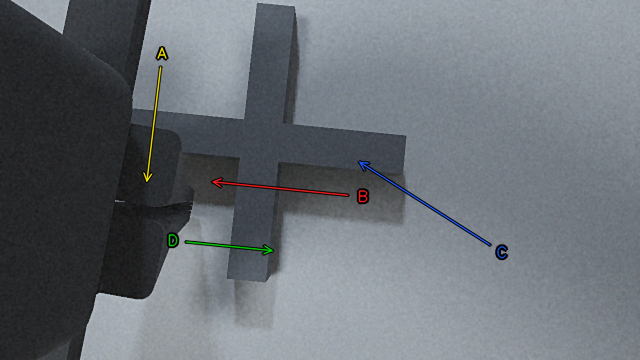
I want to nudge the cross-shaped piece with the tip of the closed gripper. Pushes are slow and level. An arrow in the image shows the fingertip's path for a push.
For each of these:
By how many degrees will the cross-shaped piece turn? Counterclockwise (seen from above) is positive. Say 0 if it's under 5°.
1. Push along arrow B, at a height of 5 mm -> -27
